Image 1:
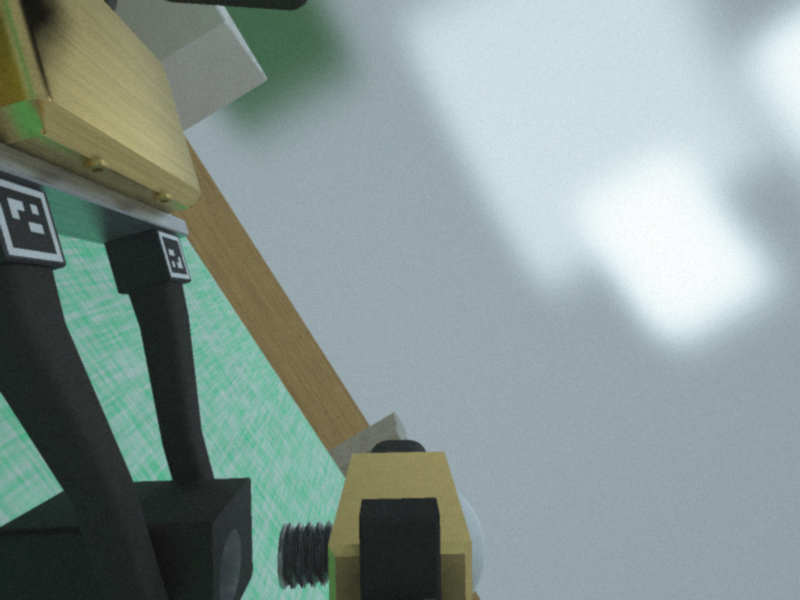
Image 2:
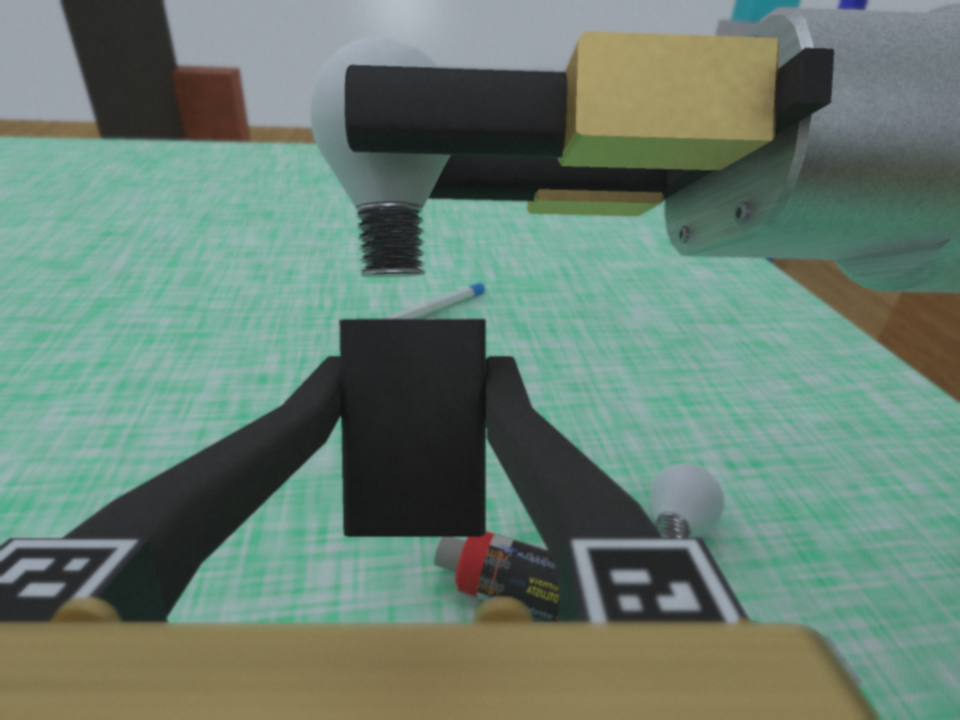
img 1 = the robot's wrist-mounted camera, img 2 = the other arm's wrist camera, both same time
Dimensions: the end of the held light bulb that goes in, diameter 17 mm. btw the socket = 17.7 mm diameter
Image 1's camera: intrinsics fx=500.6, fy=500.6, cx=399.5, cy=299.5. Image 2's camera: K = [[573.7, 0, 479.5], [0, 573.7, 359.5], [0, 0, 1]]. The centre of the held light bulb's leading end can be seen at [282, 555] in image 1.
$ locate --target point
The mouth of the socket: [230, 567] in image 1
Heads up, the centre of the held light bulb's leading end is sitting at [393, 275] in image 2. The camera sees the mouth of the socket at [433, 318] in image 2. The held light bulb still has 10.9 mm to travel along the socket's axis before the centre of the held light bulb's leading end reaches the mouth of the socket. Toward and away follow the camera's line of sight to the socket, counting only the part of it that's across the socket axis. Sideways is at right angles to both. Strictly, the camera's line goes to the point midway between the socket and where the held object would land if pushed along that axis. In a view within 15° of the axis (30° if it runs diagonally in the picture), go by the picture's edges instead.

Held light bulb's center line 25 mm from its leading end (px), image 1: [373, 549]
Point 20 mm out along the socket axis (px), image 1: [309, 564]
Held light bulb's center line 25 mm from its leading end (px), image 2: [388, 174]
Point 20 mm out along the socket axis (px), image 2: [433, 237]
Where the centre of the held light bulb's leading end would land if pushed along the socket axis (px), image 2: [393, 318]
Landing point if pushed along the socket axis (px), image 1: [242, 557]
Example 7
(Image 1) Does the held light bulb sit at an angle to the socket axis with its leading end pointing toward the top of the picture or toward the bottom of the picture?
Down
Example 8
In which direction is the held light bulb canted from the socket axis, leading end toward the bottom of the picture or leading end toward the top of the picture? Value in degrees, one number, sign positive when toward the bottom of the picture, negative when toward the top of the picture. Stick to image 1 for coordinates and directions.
2
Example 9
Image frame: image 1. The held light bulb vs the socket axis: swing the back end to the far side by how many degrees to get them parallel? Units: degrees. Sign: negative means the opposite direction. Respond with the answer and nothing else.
-2
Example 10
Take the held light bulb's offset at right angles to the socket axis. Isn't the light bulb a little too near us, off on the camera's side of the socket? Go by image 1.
No
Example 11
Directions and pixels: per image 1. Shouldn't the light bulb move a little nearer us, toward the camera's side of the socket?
Yes
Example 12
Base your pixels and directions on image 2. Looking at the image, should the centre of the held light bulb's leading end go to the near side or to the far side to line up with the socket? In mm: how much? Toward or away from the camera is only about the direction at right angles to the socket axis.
Near side, 3.7 mm
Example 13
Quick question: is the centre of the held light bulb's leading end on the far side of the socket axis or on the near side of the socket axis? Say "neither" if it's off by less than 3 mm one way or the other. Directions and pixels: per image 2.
Far side
